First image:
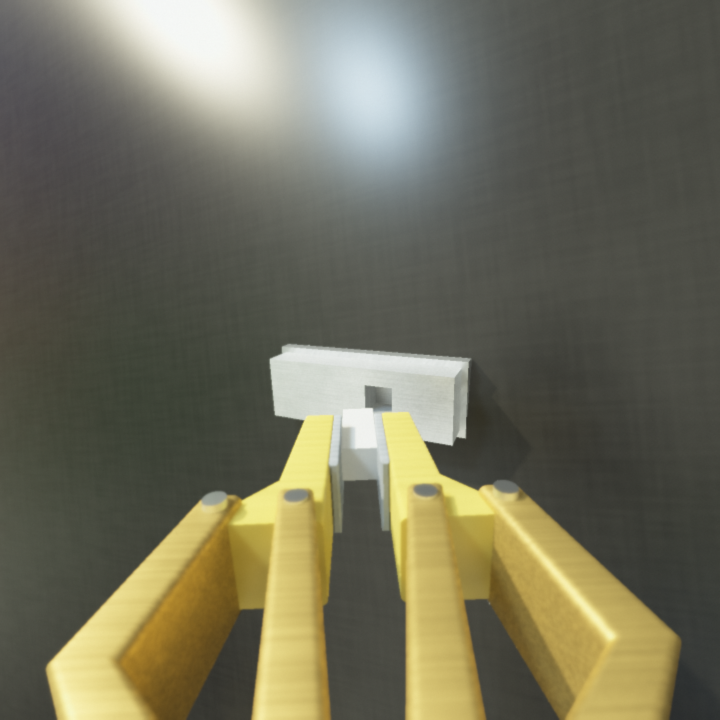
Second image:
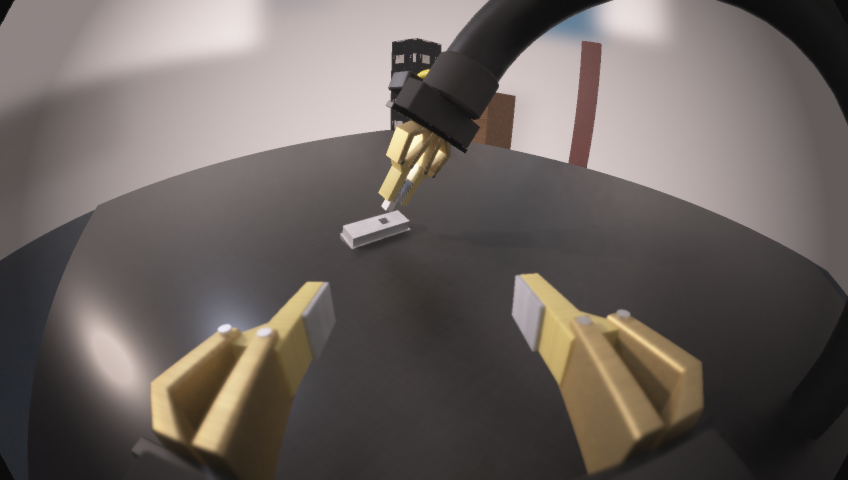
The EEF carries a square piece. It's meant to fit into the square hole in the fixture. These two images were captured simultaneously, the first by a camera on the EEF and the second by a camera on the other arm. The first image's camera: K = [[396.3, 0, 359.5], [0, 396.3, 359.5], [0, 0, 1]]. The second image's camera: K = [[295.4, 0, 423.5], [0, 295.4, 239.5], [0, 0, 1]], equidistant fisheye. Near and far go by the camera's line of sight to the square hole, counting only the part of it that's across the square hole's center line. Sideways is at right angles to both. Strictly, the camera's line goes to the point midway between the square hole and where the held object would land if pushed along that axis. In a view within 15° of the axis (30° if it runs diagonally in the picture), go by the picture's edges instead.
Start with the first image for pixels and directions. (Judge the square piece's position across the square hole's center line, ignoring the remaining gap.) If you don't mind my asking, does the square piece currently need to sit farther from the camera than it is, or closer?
closer
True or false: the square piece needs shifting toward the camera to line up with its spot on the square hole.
True
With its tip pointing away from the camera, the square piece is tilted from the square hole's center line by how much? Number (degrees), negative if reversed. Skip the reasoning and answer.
18.8
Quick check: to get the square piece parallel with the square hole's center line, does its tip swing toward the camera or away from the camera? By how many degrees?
Toward, 18.8°
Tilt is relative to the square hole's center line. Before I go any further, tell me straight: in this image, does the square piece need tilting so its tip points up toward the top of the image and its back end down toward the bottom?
No
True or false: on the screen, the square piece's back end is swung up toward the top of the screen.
False
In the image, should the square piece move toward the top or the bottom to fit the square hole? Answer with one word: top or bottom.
top
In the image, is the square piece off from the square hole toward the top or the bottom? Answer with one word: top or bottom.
bottom
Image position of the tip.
[358, 422]
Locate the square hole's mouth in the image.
[378, 400]
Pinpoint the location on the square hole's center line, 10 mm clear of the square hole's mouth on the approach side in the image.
[367, 410]
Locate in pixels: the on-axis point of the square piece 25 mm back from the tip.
[359, 460]
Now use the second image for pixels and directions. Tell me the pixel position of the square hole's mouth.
[384, 220]
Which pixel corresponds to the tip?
[386, 209]
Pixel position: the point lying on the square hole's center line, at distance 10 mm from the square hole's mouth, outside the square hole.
[385, 213]
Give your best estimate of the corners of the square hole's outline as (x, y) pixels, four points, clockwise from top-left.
[377, 219], [385, 217], [390, 222], [382, 224]
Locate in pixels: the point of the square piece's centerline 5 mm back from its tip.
[388, 205]
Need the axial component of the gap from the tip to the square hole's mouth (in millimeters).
17 mm
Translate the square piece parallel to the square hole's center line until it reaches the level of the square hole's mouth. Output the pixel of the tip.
[384, 221]
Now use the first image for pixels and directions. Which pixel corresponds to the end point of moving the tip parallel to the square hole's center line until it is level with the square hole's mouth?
[378, 404]
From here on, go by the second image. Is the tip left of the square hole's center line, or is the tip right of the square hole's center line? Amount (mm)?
Right, 1 mm
